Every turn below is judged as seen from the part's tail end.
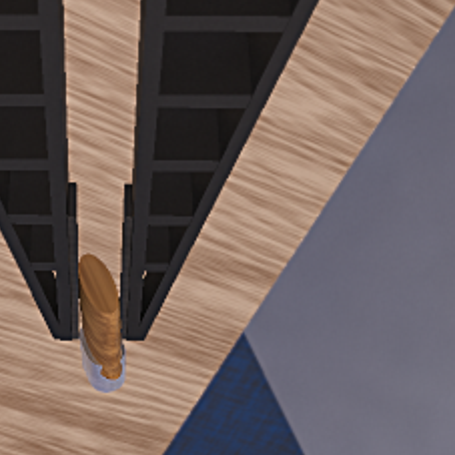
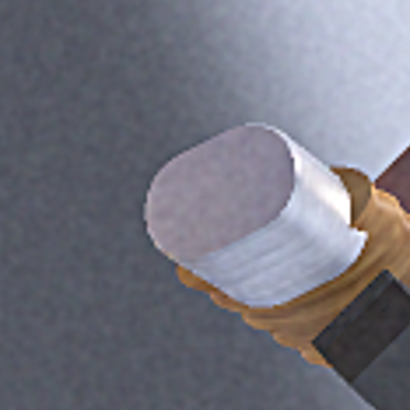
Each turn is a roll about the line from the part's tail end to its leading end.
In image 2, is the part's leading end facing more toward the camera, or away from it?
Toward
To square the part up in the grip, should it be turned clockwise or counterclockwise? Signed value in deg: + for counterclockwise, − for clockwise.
-21
